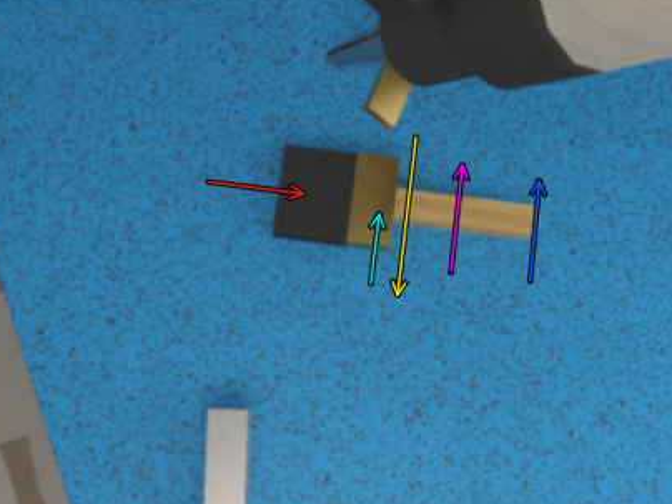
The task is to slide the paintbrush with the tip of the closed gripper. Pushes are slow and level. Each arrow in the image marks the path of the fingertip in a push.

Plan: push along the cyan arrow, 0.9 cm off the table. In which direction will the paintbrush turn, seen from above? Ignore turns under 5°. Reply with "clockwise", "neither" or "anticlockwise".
neither
